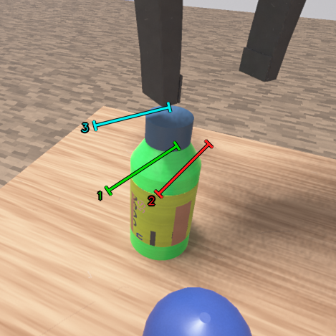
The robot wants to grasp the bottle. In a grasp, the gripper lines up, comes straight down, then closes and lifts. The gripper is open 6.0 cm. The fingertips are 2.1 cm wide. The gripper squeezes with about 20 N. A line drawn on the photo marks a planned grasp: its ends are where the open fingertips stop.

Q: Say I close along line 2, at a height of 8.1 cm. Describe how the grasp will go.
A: It slips out of the fingers as they lift.
